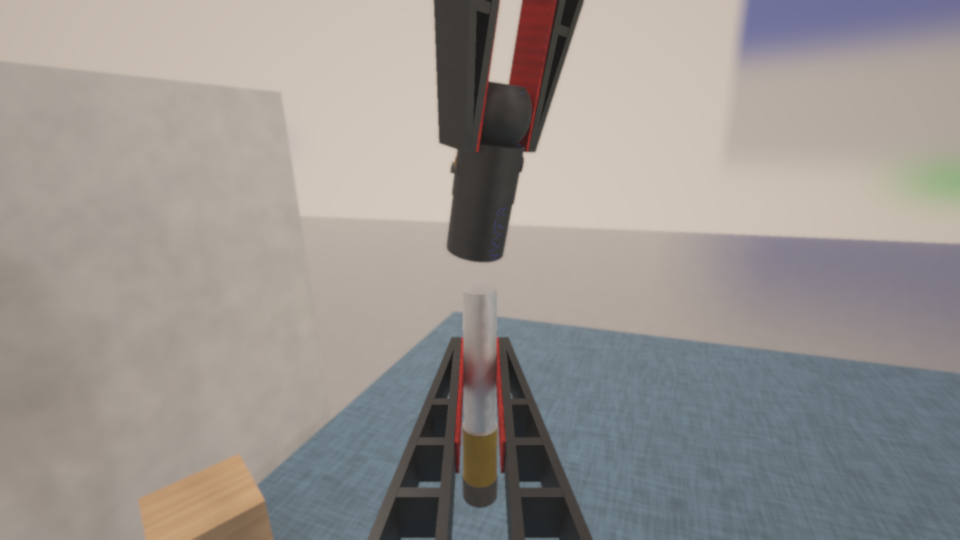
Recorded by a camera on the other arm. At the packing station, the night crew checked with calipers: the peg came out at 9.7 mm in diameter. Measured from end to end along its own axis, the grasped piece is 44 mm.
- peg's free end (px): [479, 288]
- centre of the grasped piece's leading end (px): [474, 250]
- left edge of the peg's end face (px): [462, 288]
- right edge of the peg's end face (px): [497, 288]
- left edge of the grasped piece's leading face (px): [446, 247]
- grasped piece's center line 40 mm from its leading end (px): [497, 101]
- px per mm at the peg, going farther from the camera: 1.2
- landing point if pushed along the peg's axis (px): [474, 284]
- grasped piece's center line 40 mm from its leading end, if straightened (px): [474, 100]

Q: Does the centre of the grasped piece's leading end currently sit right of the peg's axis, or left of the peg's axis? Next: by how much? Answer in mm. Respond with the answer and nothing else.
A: left, 1.4 mm

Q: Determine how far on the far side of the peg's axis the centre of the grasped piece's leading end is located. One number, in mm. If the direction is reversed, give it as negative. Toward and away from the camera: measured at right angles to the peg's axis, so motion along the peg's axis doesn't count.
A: 4.3

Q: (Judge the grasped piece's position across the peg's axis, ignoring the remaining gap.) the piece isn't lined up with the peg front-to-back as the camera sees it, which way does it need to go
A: forward, toward the camera

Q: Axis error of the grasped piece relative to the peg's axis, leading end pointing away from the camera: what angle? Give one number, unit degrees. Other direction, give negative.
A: 8

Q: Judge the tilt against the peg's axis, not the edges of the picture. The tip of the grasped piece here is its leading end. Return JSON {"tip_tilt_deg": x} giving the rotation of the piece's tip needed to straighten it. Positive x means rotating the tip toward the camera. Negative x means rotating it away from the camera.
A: {"tip_tilt_deg": 8}

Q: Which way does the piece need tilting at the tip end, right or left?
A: Right

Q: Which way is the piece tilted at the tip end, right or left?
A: Left
